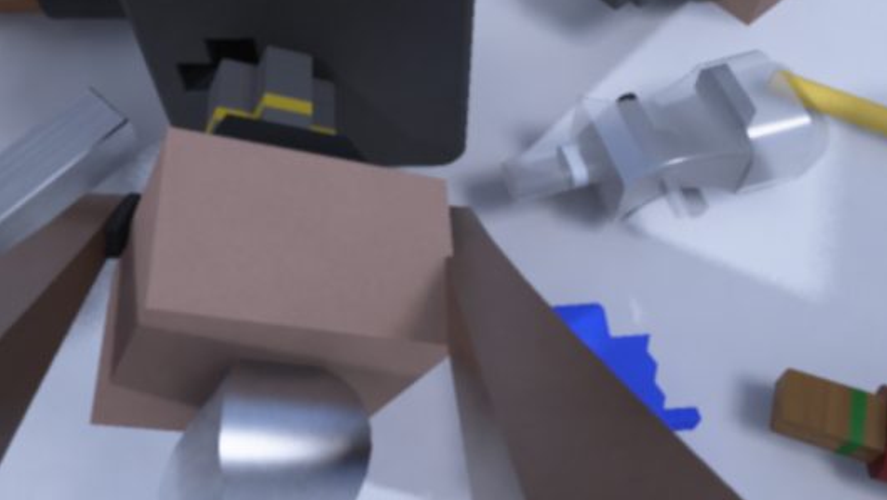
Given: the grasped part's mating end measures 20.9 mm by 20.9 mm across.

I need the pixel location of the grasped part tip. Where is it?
(272, 83)

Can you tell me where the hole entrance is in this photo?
(239, 77)

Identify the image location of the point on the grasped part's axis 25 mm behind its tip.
(267, 203)

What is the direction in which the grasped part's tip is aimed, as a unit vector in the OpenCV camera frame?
[-0.03, -0.82, 0.57]

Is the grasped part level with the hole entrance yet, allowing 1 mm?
Yes

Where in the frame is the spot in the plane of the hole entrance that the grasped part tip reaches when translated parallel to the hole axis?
(272, 80)

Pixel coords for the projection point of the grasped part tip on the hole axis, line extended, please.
(239, 80)

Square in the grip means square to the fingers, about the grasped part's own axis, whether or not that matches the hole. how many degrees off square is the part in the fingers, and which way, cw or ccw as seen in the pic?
19° cw

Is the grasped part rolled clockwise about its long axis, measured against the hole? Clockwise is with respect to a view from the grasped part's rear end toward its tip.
Yes

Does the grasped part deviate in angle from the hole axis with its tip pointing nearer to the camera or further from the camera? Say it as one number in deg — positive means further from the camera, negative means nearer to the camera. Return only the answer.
0

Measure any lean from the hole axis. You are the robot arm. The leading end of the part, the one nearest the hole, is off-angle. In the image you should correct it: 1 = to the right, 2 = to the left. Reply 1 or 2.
1

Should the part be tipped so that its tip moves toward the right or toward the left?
Its tip should move toward the right.
